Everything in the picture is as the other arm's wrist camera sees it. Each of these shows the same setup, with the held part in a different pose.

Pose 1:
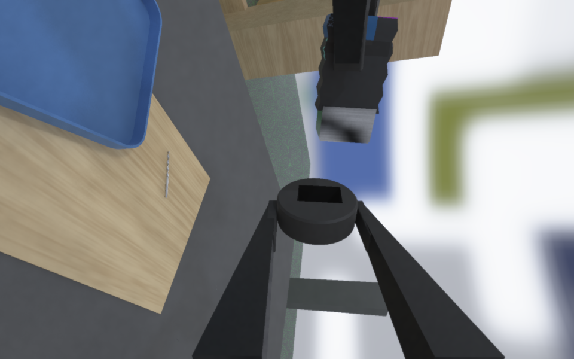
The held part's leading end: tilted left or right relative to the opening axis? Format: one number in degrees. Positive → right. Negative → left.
-3

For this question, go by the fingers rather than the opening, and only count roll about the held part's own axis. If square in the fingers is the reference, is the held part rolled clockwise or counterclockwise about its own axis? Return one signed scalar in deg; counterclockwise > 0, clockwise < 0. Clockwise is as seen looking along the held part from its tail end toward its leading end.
23
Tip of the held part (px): (340, 136)

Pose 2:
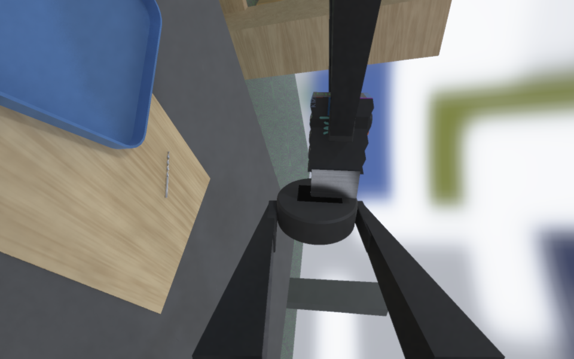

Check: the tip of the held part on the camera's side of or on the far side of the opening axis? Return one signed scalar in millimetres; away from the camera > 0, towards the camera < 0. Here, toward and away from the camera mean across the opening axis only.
-1.3

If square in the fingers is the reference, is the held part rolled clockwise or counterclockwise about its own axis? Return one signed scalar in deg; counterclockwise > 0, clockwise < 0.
0
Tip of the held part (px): (332, 190)

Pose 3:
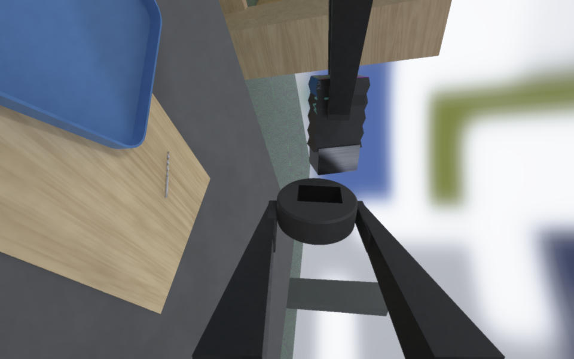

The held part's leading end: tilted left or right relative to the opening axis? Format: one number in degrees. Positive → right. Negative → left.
1

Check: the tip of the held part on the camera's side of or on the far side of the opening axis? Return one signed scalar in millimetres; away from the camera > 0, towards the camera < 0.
19.5

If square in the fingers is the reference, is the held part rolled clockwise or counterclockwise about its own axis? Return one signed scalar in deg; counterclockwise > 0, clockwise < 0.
18
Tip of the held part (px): (332, 167)

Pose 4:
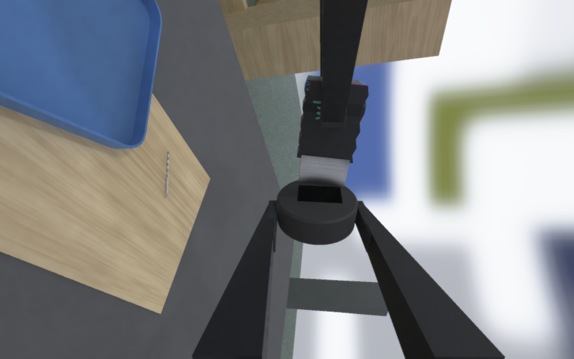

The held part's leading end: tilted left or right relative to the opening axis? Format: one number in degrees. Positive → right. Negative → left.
-5

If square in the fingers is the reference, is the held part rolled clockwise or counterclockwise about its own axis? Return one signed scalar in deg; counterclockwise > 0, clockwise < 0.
0
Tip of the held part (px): (320, 177)
